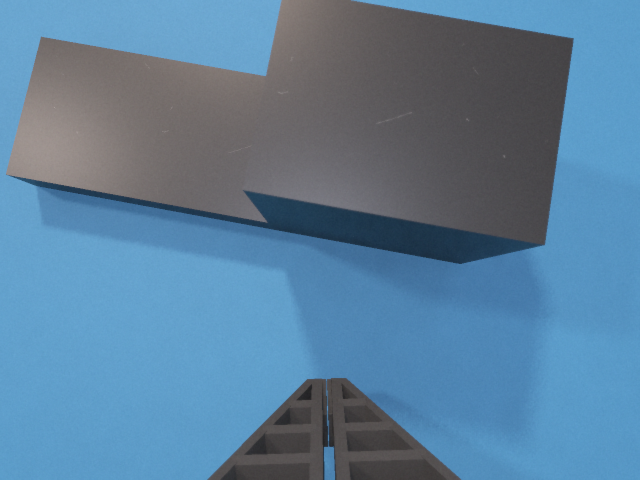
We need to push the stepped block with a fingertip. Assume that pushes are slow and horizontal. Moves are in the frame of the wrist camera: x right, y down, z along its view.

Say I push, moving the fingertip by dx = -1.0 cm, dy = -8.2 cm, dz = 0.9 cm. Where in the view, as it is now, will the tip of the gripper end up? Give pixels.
(294, 126)

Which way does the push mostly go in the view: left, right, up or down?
up

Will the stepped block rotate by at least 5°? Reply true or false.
true
